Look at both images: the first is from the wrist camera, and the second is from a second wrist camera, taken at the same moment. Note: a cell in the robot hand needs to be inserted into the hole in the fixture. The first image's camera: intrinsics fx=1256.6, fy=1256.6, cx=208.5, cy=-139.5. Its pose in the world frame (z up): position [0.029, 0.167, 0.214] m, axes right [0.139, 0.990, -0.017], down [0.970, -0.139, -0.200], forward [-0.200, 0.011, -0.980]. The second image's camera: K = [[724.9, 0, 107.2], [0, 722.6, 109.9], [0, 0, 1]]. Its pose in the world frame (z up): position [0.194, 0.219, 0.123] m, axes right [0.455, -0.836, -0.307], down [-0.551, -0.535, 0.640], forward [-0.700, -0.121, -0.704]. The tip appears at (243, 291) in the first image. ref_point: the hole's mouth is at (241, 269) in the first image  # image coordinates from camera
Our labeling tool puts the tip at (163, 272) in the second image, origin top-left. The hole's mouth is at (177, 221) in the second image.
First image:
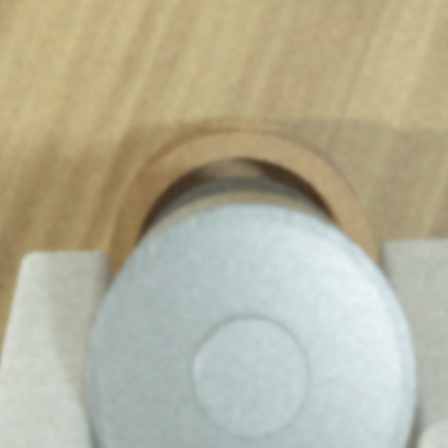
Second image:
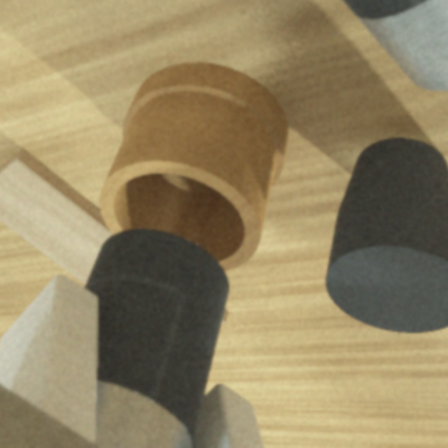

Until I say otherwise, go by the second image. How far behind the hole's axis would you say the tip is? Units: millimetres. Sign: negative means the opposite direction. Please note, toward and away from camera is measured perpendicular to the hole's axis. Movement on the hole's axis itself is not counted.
-1.0
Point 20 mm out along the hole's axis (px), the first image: (242, 286)
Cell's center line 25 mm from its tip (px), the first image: (245, 318)
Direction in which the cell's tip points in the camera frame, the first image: [0.01, 0.20, 0.98]
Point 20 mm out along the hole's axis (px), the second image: (157, 282)
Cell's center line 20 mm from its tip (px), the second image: (140, 343)
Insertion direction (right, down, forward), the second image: [0.31, -0.64, 0.70]
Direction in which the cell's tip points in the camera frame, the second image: [0.31, -0.64, 0.71]
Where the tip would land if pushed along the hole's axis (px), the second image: (180, 219)
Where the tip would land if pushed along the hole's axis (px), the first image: (242, 276)

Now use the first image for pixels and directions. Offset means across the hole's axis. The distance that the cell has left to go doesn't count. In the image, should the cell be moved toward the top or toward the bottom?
Top

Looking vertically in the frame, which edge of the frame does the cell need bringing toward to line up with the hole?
The top edge
